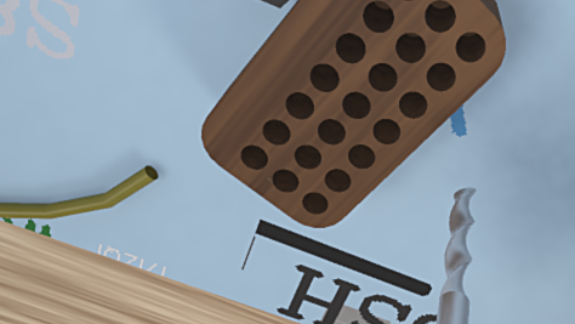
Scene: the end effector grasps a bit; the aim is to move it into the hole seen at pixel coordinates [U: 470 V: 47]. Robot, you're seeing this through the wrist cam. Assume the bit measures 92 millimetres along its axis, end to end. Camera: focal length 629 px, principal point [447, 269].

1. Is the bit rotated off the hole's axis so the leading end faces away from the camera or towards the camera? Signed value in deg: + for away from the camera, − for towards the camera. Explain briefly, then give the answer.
If it were straight, the bit would be seen about 30° from end-on
It's seen about 29° from end-on
Its tail end leans 30 - 29 = 1° towards the camera, so its leading end points away from the camera
Final answer: 1

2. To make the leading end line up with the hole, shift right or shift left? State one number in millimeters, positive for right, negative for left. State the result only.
4.1

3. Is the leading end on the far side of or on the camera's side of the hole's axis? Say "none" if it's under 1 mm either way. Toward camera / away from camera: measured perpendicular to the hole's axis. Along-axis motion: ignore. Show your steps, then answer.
Leading end at [464, 193], hole at [470, 47]
Gap along the axis ≈ 8.3 mm
Pushed straight in, it lands at [464, 179]
Its miss has a component of 130.4 px away from the camera
Scale that way ≈ 3.3 px/mm
Offset = 130.4 / 3.3 = 39.5 mm
Final answer: far side

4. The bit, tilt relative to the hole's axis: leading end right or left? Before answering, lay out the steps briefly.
Leading end at [464, 193]
50 mm back along its center line: [454, 300]
If it were straight, that would be at [469, 303]
The difference has a component of 14.4 px left
At about 4.34 px/mm, that's 14.4 / 4.34 = 3.3 mm
Its tail end leans asin(3.3 / 50) = 4° that way, so its leading end points right
Final answer: right
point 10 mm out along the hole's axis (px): [471, 60]
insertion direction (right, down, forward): [0.00, -0.61, 0.80]
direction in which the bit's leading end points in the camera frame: [0.07, -0.59, 0.80]
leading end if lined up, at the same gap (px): [471, 58]
